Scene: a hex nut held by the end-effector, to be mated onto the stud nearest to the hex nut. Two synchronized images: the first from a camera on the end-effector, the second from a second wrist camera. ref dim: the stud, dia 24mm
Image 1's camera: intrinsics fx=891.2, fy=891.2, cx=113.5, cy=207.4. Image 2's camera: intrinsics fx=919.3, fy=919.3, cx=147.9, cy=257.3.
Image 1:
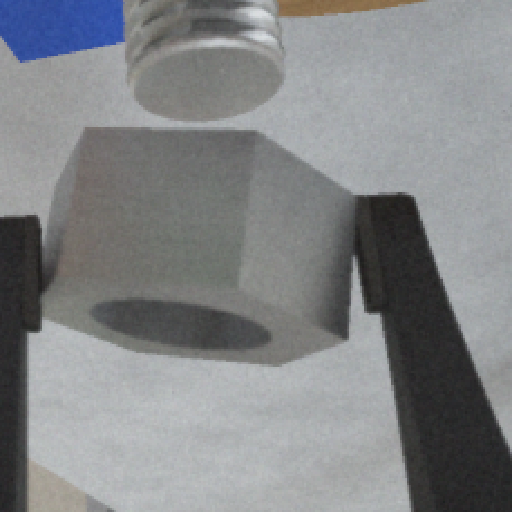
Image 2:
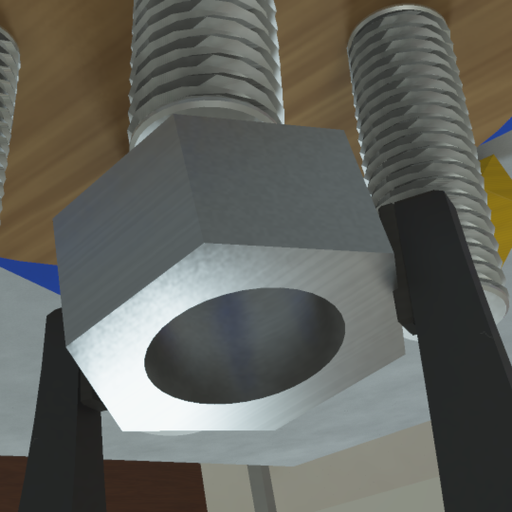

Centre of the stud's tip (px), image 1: [207, 86]
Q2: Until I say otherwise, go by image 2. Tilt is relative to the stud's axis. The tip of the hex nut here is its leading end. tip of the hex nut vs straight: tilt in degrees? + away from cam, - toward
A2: +6°
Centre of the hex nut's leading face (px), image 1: [198, 189]
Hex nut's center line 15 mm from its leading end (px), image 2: [236, 315]
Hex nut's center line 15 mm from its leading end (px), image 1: [184, 288]
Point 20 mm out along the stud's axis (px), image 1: [218, 212]
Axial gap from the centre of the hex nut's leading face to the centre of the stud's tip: 15 mm
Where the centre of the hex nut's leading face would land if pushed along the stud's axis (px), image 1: [190, 97]
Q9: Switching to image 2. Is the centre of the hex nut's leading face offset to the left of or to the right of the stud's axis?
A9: Right
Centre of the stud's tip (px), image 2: [206, 156]
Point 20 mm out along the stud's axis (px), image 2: [209, 271]
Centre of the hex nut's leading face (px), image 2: [213, 226]
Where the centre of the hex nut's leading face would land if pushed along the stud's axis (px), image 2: [211, 140]
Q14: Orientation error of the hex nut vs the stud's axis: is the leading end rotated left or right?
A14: Left
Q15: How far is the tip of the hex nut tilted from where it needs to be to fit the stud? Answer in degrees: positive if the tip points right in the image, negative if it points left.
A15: -10°
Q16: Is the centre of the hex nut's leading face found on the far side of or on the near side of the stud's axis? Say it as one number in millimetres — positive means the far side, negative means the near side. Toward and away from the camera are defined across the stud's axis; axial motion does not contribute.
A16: -4
